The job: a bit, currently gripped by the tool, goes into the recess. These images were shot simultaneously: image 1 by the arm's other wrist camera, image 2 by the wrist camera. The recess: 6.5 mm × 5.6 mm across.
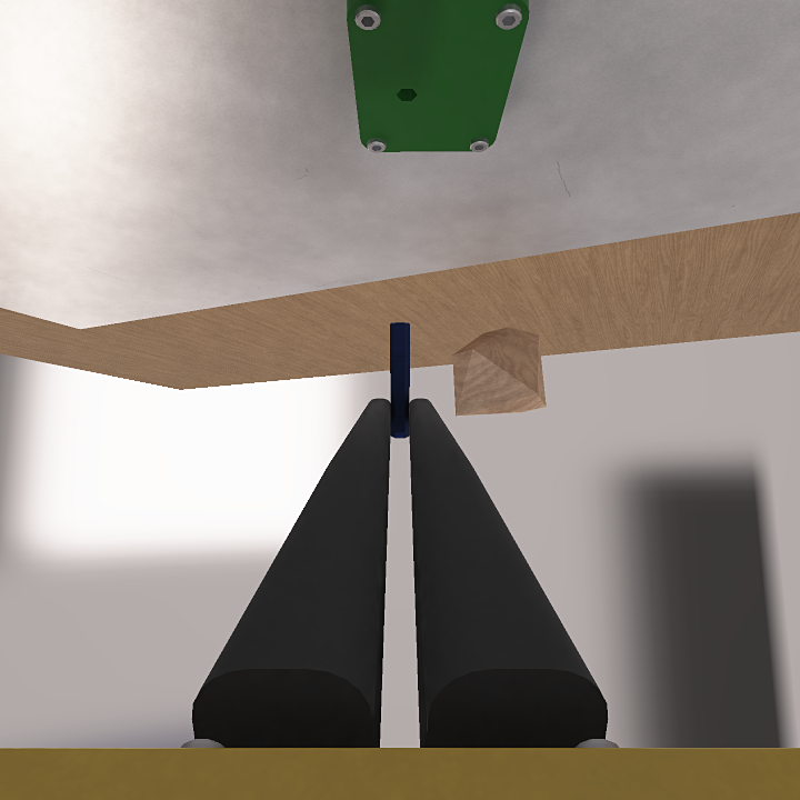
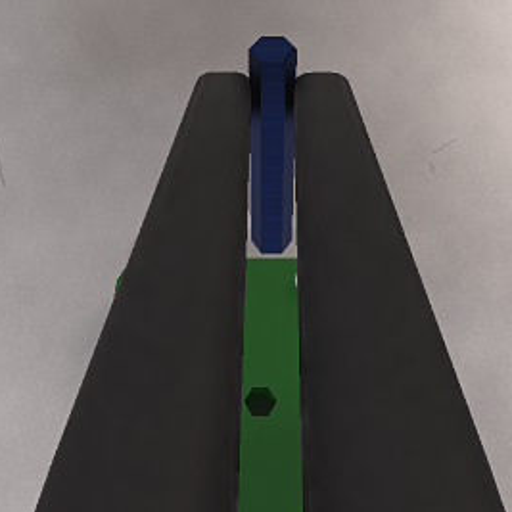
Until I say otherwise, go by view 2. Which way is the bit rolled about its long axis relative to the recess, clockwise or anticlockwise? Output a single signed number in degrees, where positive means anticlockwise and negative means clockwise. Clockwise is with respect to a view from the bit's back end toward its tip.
0

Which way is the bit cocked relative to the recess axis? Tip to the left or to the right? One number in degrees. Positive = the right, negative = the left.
-1

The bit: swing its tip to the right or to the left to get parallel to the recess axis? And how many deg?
1° right

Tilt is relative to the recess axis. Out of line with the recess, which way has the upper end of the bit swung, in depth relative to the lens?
Away from the lens

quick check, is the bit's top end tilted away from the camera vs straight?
yes

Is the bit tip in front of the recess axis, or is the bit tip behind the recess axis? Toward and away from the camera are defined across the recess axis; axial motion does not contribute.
Behind

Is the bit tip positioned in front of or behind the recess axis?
Behind

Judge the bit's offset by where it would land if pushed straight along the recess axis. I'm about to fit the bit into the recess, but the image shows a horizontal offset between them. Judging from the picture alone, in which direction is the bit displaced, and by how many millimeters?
Right, 2.6 mm.

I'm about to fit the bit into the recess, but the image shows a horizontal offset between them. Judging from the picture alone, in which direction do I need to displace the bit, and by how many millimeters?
Left, 2.6 mm.
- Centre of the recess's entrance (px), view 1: (406, 94)
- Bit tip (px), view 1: (400, 322)
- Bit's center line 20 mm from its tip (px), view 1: (400, 390)
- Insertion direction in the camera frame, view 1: [-0.01, -0.99, 0.15]
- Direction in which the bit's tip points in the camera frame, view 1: [0.00, -0.99, -0.16]
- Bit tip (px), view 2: (271, 241)
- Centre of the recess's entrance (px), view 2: (260, 401)
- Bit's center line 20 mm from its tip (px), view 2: (272, 135)
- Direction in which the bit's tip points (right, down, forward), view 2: [0.00, 0.76, 0.65]
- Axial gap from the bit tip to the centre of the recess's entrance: 70.8 mm
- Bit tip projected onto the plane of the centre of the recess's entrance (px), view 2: (273, 387)
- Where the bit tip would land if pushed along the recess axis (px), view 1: (398, 101)

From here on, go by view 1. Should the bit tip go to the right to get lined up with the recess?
Yes

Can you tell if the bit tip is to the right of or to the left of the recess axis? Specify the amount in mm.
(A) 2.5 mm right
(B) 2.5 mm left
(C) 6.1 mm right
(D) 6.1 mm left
B
